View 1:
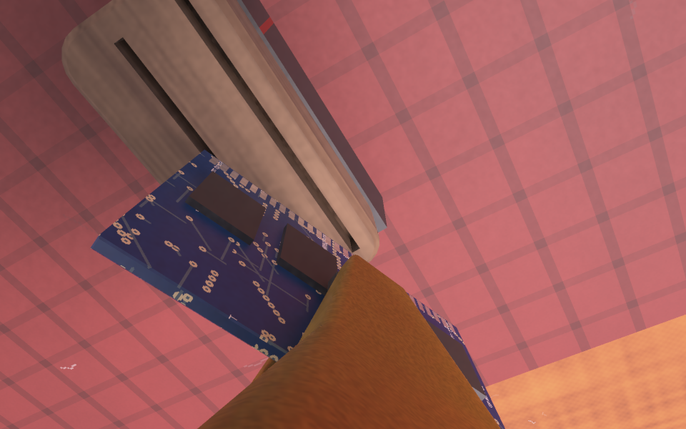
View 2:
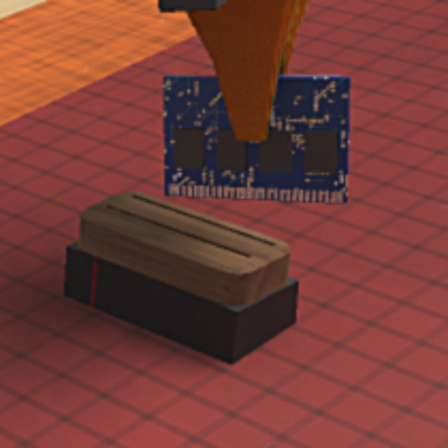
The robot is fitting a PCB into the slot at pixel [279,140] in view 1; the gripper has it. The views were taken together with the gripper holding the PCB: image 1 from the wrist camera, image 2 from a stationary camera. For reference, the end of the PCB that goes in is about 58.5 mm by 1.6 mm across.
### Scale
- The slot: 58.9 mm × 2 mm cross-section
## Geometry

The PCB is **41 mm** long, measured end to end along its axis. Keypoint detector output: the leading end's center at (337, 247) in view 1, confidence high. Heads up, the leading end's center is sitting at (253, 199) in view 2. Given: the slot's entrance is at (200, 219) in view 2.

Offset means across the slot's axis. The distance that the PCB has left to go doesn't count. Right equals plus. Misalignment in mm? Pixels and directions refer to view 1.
10 mm
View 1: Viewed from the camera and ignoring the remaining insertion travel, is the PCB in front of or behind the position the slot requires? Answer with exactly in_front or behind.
behind
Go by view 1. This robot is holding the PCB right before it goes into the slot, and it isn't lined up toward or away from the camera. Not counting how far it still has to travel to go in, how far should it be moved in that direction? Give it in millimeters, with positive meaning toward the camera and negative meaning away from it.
+16 mm
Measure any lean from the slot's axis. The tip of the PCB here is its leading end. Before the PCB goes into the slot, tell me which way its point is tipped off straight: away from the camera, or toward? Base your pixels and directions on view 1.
Away
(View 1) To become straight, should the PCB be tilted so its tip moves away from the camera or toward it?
It should be tilted so its tip moves toward the camera.
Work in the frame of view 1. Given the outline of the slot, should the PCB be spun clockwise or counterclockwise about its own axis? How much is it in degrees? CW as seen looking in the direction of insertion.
Clockwise, 21 degrees
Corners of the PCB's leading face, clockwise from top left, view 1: (209, 152), (452, 324), (447, 330), (204, 159)
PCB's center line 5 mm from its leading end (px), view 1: (338, 259)
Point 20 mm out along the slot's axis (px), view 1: (274, 181)
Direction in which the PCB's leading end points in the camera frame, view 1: [-0.04, -0.32, 0.95]
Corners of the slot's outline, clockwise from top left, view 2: (131, 196), (134, 195), (275, 243), (271, 245)
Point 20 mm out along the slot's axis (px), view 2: (205, 164)
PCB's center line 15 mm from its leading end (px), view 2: (253, 154)
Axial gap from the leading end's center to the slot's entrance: 13 mm
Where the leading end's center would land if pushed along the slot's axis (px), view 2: (249, 235)
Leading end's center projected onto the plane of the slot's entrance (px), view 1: (333, 216)
